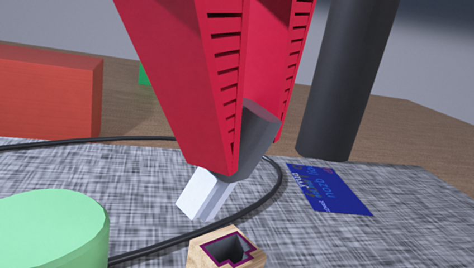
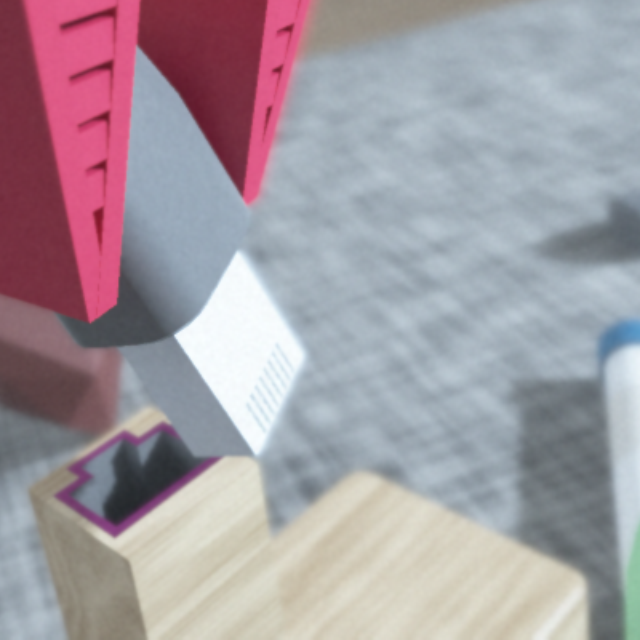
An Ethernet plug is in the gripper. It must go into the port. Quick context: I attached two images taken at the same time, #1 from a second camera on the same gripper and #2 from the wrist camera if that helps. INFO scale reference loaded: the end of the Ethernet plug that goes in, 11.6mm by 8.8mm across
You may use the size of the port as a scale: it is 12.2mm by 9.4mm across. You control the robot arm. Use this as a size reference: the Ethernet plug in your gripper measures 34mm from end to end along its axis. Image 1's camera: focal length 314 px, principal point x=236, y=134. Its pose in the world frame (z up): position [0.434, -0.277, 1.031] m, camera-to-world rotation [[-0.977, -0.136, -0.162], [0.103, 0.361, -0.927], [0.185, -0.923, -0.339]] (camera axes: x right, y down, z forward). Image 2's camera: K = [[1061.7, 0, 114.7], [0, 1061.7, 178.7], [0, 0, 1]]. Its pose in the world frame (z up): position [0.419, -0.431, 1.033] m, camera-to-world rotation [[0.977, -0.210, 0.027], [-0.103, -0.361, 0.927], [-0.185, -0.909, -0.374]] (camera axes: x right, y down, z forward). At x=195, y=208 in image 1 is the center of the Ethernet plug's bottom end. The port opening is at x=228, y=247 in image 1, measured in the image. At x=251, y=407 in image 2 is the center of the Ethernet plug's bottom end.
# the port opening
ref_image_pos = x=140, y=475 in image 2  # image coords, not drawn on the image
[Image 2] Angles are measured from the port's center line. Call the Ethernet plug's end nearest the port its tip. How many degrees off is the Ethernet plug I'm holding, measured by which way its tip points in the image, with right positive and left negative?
21°
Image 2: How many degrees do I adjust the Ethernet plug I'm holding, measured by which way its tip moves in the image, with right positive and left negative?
-21°
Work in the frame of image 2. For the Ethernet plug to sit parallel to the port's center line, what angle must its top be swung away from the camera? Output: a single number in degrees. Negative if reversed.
1
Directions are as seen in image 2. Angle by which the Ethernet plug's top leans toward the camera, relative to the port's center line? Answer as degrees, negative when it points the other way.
1
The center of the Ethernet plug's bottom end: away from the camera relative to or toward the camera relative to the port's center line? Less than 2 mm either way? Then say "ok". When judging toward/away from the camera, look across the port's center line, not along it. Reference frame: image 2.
Toward
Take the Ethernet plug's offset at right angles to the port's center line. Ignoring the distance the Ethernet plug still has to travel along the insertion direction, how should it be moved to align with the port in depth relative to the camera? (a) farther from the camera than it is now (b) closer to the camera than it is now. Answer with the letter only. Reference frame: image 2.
a
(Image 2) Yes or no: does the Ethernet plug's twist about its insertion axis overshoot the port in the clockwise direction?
No
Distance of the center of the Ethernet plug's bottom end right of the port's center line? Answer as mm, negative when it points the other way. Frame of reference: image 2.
11
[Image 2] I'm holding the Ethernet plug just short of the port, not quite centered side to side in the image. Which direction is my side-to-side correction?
Leftward.
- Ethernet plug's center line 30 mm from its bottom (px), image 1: x=250, y=121
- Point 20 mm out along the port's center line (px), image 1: x=241, y=187
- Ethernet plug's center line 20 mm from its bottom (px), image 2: x=135, y=234
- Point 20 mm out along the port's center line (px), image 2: x=100, y=292
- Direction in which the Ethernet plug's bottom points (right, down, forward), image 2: [0.52, 0.78, 0.36]
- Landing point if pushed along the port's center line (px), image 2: x=264, y=485
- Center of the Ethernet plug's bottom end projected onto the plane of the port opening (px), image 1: x=191, y=232
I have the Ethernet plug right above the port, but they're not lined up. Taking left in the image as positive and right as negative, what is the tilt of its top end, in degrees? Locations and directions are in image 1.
-20°
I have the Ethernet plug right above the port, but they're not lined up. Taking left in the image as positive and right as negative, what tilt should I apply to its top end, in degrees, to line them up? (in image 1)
20°
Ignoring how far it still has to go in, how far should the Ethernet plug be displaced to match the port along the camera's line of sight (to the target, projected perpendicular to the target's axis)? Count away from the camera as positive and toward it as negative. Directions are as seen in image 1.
-4 mm
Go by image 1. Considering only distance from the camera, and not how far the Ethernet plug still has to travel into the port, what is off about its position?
It is too far from the camera
